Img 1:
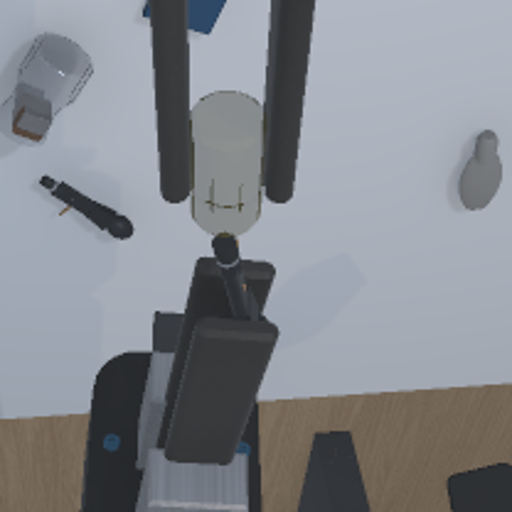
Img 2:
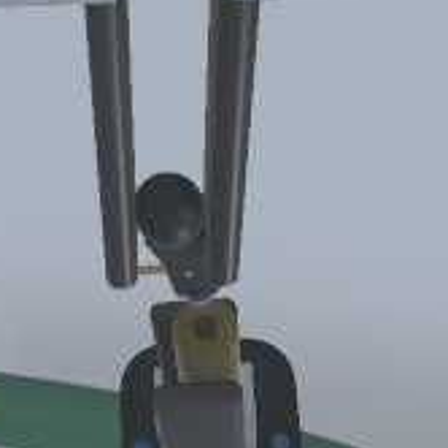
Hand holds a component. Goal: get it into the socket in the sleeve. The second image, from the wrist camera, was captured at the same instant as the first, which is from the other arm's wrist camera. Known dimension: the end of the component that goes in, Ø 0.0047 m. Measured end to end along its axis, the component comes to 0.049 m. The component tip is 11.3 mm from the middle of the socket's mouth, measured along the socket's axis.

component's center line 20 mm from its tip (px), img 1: [236, 288]
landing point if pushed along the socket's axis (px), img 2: [204, 326]
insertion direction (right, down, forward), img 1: [0.00, -0.60, -0.80]
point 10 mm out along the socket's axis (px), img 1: [224, 239]
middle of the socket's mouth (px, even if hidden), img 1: [225, 208]
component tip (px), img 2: [201, 300]

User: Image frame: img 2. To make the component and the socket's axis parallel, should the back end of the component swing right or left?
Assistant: right

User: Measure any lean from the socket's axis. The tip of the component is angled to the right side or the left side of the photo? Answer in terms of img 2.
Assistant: It is angled to the right side.
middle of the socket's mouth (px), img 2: [205, 327]
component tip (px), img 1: [223, 242]

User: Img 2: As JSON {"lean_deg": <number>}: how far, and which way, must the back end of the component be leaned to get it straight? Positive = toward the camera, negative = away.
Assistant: {"lean_deg": -8}

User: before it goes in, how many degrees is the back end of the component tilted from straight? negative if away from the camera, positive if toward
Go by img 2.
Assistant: +8°
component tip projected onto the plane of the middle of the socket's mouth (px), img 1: [224, 208]

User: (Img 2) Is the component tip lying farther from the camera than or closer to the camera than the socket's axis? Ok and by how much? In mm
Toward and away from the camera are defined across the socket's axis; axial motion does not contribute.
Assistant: 0.2 mm farther
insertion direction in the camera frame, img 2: [0.09, 0.47, 0.88]
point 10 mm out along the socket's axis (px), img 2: [202, 304]

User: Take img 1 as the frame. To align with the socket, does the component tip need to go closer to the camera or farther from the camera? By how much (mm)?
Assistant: 0.1 mm closer

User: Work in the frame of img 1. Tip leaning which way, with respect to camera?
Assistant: Toward the camera.

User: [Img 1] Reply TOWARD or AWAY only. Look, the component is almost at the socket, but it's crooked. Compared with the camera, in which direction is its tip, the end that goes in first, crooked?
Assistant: TOWARD
